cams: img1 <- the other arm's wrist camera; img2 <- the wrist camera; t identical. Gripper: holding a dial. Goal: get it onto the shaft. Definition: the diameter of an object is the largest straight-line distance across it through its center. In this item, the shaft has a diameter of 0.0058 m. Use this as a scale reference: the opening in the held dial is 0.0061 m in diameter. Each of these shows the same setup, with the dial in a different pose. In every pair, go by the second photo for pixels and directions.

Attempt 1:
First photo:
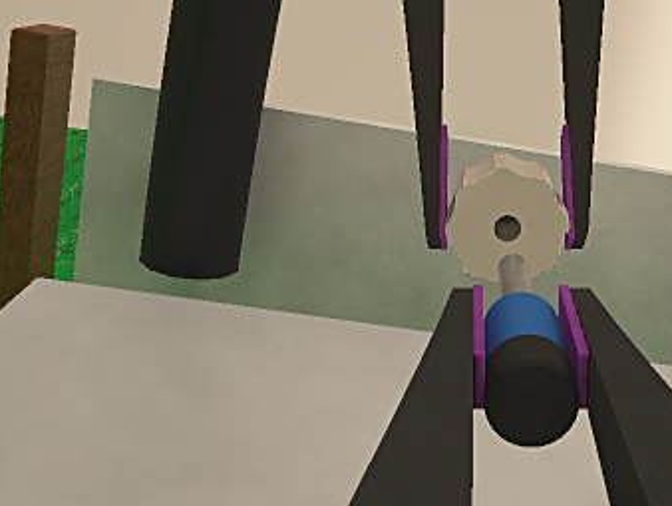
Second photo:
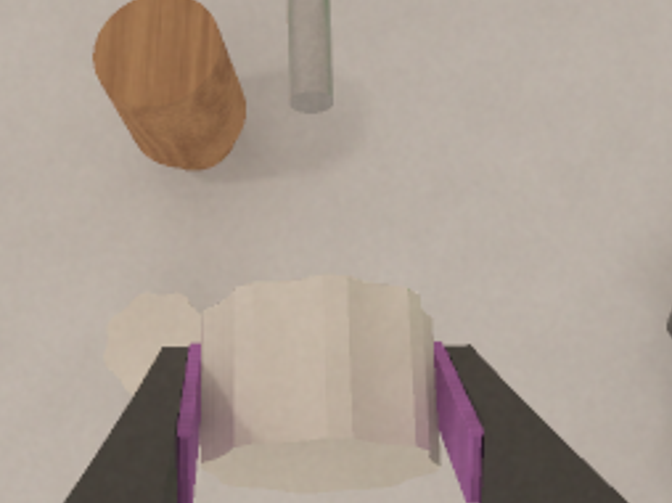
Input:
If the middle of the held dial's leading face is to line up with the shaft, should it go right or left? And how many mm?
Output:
0 mm
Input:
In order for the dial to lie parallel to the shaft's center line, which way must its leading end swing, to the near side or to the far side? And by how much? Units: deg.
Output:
0°
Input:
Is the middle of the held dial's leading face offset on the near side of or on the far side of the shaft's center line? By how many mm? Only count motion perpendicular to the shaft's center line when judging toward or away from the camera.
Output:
0 mm
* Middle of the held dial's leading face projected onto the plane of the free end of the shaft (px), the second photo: (311,102)
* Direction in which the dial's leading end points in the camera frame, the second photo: [-0.01, -0.93, 0.37]

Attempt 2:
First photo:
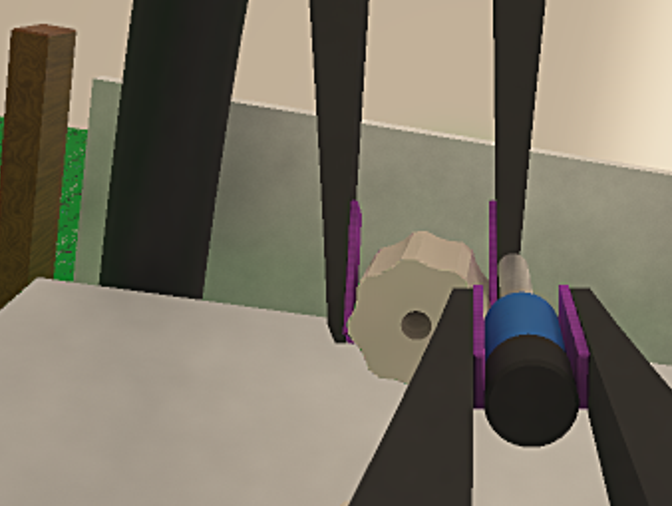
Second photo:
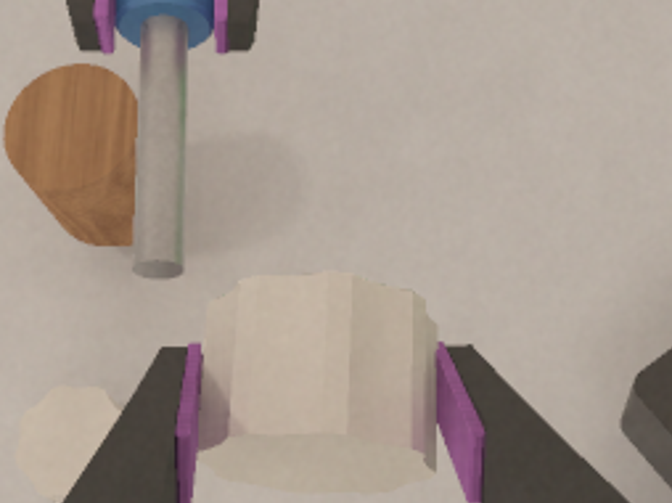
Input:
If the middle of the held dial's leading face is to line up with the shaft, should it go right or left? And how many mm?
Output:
19 mm left
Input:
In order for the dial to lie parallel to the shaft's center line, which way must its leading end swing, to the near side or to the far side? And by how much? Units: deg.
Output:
1° to the near side
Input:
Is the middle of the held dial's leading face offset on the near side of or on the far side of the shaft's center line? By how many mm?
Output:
12 mm to the far side
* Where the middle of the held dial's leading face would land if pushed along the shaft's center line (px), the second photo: (321,306)
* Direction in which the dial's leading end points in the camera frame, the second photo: [0.06, -0.92, 0.40]

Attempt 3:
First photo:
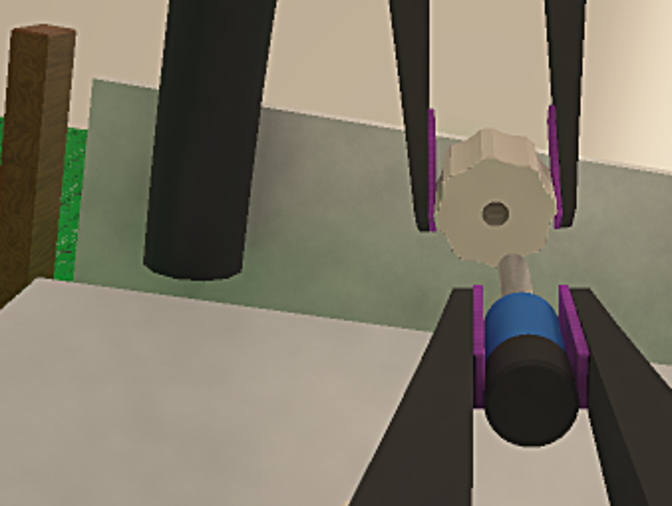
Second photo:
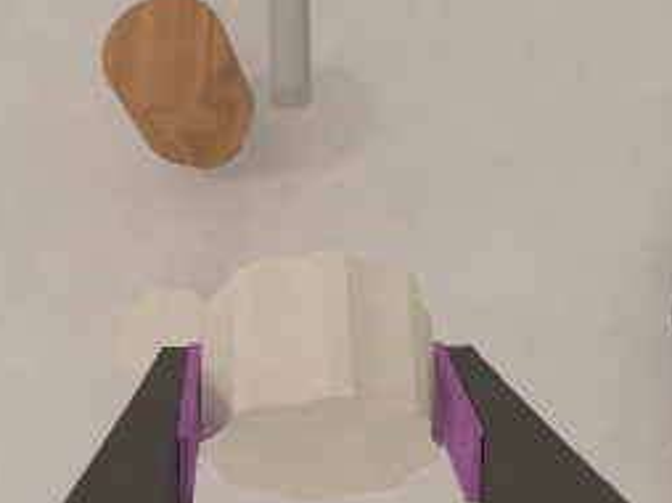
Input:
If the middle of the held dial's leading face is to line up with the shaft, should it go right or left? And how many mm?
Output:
3 mm left
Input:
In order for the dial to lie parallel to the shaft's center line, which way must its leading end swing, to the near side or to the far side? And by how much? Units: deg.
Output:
11° to the near side
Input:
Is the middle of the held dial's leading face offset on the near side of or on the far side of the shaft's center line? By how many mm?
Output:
3 mm to the near side
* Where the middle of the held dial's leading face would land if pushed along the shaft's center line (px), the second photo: (310,87)
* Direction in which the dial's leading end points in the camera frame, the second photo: [-0.02, -0.84, 0.54]

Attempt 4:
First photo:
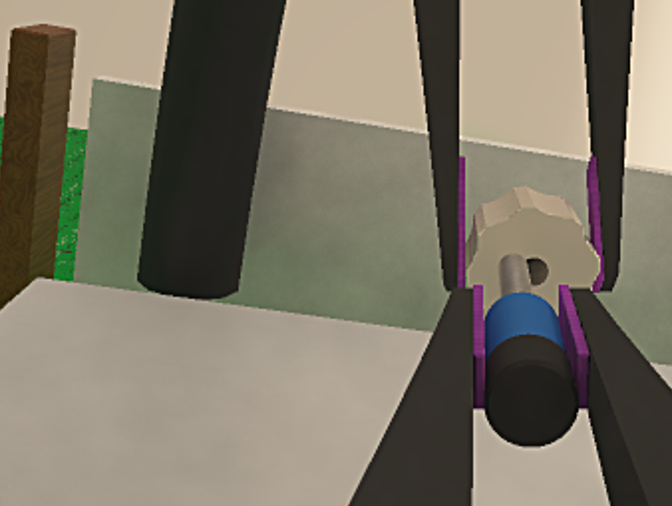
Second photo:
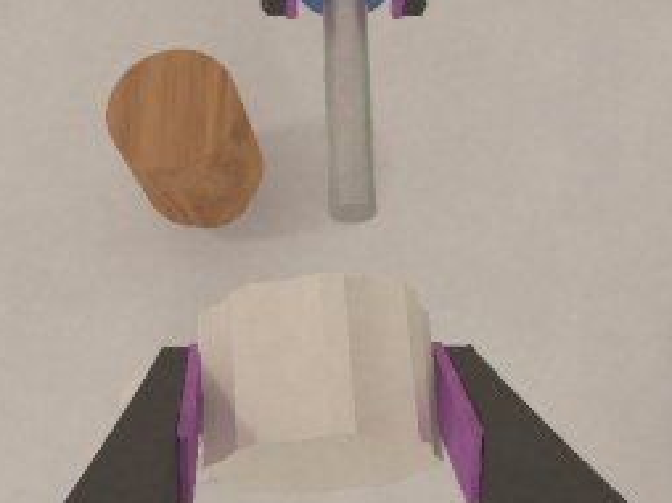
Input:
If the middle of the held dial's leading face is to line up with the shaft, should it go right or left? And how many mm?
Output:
5 mm right
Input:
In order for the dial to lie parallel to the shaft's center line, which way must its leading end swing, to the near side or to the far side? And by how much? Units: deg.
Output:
0°
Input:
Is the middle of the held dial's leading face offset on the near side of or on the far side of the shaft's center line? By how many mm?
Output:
4 mm to the far side
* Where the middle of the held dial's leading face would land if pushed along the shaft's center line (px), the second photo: (311,228)
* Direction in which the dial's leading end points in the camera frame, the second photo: [-0.06, -0.92, 0.38]
